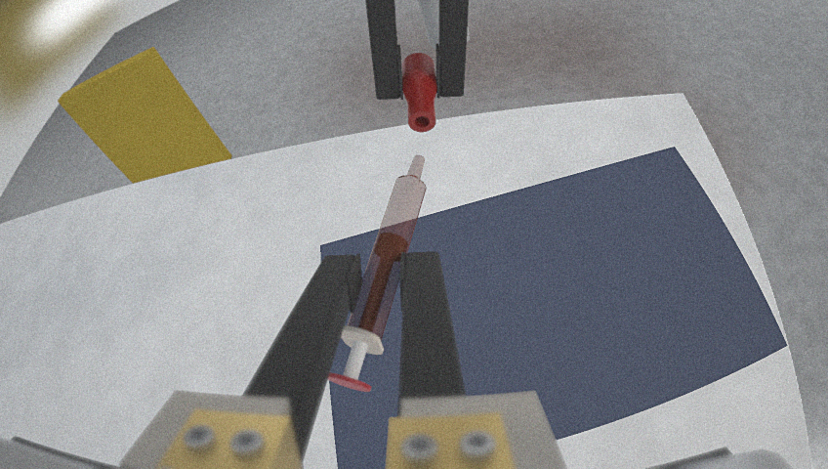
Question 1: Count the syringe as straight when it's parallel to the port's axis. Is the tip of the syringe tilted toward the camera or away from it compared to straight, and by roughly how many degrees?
Toward the camera, 4°
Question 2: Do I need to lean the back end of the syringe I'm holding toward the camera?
Yes.
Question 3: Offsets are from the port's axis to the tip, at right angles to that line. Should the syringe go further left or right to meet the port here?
right
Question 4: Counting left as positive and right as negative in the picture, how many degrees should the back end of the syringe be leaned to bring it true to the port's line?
-16°
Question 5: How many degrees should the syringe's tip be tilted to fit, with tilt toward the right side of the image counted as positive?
-16°
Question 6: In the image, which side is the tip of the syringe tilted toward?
Right
